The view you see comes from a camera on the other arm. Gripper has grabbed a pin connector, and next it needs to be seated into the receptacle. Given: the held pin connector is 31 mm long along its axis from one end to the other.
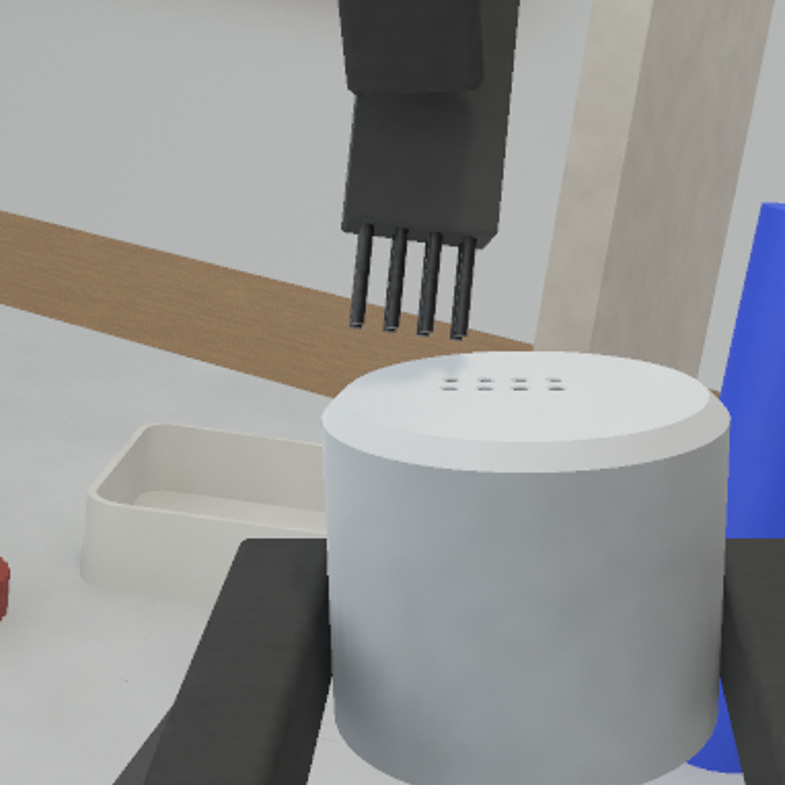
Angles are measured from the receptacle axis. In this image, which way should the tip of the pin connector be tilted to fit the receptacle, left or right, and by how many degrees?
Right, 6 degrees
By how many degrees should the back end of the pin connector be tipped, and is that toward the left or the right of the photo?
6°, toward the left.
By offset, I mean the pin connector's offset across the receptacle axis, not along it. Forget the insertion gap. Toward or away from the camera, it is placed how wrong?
Too far away from the camera
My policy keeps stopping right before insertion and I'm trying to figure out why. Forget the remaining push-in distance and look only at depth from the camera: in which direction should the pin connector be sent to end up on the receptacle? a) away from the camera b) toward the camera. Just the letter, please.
b
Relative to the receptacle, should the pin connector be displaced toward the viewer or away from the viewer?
Toward the viewer
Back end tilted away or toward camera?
away
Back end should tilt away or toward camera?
toward
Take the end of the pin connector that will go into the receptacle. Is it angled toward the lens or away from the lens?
Toward the lens
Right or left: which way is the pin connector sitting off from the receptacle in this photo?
left
